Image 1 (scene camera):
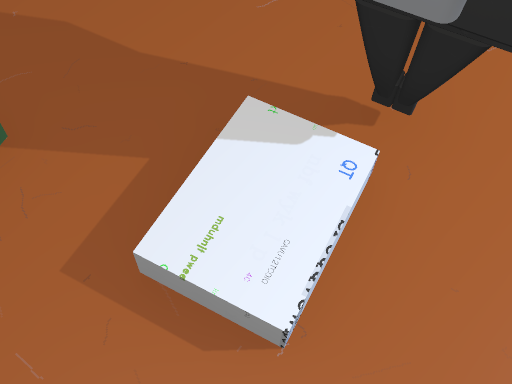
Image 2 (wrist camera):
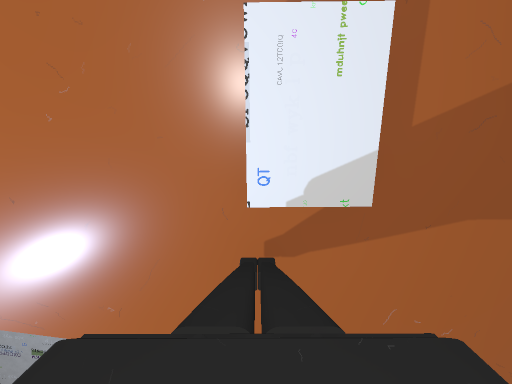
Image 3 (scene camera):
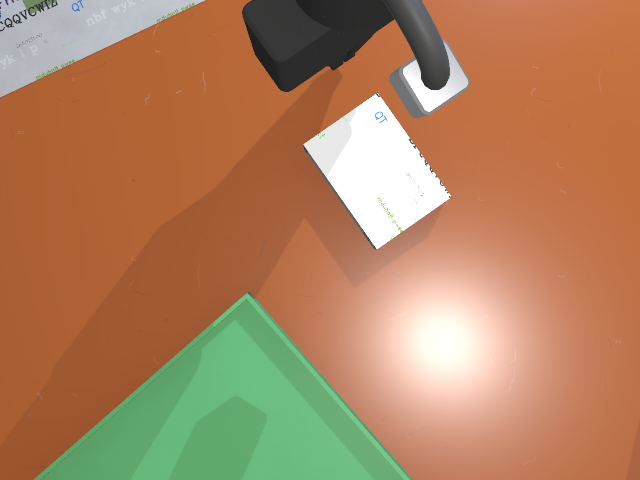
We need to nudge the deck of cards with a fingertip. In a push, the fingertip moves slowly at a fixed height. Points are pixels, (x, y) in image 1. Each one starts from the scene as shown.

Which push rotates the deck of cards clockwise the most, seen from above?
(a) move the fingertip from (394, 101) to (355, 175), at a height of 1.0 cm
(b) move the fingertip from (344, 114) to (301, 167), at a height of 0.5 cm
(a)

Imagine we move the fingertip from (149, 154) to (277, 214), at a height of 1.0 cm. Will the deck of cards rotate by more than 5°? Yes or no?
No

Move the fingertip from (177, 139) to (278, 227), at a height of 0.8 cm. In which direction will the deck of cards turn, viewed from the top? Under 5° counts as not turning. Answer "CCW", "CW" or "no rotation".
no rotation

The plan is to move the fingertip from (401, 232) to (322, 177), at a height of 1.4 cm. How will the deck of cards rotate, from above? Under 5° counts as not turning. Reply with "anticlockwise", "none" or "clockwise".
anticlockwise

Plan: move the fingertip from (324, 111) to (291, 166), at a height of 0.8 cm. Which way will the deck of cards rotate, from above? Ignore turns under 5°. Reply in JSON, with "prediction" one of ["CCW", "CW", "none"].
{"prediction": "none"}

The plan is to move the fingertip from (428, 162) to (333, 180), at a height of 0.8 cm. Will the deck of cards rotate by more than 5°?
Yes

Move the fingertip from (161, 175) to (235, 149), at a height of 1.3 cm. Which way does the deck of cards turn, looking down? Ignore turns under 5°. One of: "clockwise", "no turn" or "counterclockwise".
clockwise

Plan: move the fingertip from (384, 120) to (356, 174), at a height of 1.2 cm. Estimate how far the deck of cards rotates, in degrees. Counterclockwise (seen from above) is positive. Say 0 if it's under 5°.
-7

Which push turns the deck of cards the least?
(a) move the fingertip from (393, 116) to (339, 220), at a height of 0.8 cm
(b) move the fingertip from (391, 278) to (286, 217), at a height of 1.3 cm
(b)

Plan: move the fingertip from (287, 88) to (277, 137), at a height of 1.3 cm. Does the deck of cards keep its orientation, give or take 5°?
Yes.

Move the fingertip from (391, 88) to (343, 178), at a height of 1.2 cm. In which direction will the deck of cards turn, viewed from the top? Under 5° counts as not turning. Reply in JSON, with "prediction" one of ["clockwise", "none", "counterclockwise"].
{"prediction": "clockwise"}

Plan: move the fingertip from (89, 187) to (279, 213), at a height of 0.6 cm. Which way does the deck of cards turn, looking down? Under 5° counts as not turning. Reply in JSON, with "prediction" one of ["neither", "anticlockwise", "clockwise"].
{"prediction": "neither"}
